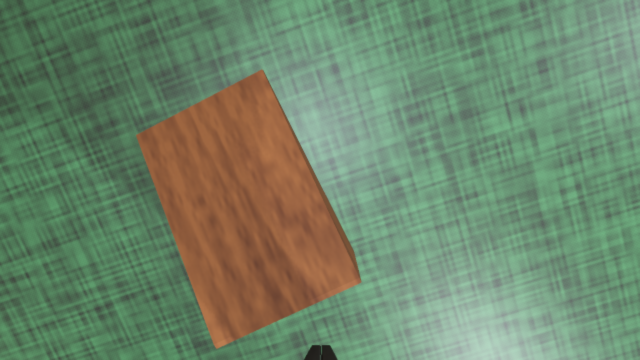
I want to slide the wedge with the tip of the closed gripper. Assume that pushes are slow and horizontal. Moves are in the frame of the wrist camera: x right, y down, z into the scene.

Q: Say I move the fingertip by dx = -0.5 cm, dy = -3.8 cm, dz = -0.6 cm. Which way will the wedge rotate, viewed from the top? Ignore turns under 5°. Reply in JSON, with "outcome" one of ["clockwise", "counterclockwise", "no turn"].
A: {"outcome": "counterclockwise"}
